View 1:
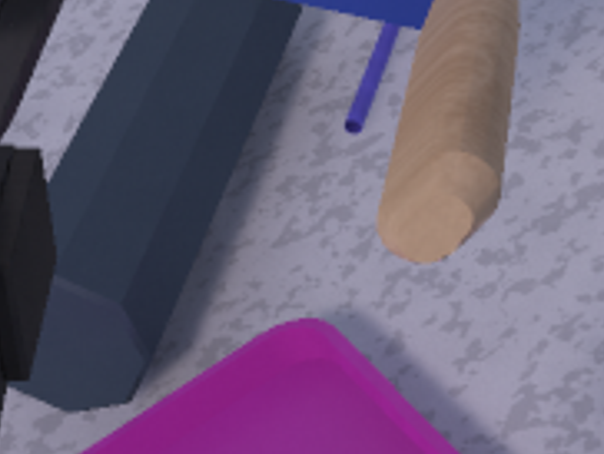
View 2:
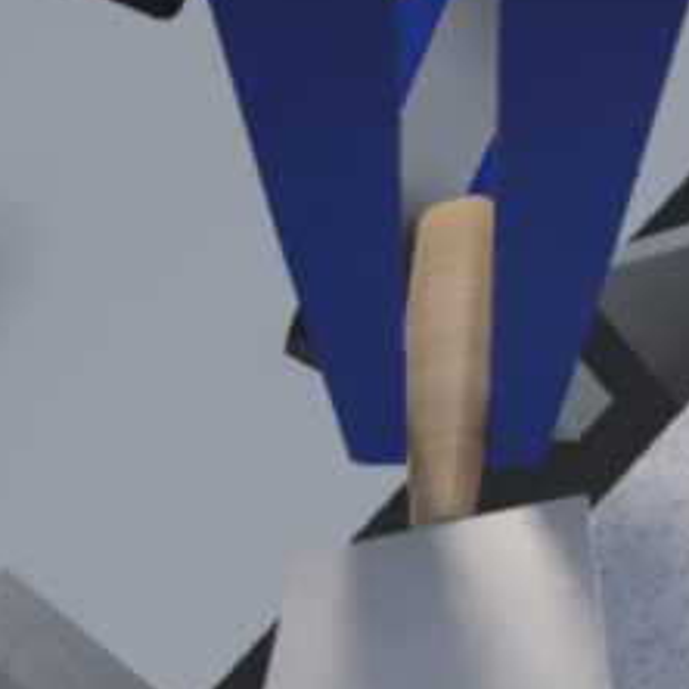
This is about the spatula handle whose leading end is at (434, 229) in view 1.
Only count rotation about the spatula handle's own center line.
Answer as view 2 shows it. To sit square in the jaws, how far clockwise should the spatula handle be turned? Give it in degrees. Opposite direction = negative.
16
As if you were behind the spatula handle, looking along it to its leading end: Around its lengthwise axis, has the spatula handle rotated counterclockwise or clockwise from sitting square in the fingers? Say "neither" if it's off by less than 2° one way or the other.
counterclockwise
